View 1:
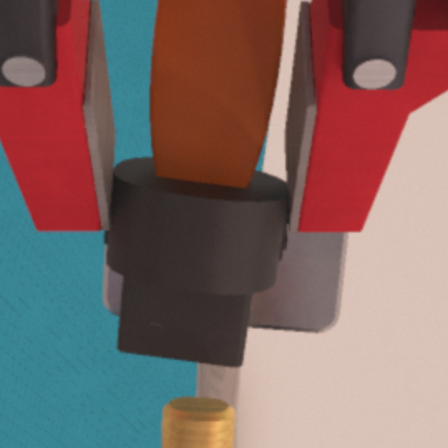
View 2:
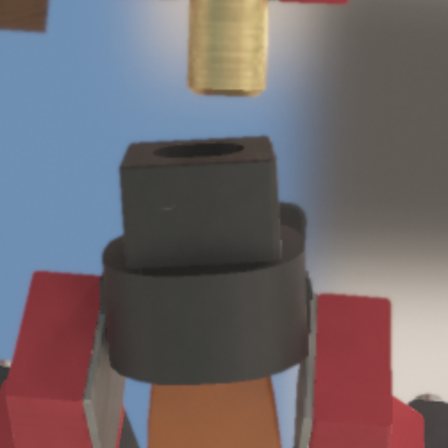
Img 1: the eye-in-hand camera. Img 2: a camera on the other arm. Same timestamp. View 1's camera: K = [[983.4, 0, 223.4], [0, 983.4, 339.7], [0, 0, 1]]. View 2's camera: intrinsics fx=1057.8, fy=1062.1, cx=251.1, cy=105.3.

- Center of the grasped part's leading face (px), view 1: (183, 341)
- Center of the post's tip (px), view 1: (199, 404)
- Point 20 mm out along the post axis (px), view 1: (204, 270)
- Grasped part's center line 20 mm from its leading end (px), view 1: (198, 213)
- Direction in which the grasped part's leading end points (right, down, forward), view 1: [-0.12, 0.92, 0.37]
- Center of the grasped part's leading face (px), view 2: (198, 150)
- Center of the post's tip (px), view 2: (226, 94)
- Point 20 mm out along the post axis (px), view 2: (221, 243)
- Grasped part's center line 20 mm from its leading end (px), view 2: (207, 305)
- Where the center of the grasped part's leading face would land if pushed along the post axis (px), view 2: (200, 100)
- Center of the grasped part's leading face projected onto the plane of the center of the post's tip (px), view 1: (182, 378)
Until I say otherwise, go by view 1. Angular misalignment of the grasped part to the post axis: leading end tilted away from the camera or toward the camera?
Away
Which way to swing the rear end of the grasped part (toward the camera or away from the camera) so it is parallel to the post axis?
Away
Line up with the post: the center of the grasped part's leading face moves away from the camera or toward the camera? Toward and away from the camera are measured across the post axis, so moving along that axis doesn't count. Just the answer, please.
Toward
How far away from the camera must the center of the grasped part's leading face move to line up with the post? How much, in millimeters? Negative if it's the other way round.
-10.3
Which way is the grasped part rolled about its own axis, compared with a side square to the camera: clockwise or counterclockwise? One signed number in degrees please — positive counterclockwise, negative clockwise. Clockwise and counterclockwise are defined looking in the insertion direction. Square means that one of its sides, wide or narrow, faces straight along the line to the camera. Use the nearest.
-3
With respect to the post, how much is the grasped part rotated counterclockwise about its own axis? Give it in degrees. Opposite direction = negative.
-1
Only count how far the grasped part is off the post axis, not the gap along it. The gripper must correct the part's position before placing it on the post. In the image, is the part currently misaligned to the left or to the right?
To the left
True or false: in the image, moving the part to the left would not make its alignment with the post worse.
False
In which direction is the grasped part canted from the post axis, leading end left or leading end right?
Left
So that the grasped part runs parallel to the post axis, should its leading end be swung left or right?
Right
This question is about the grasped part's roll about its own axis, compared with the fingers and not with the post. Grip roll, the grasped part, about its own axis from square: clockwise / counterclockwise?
Clockwise
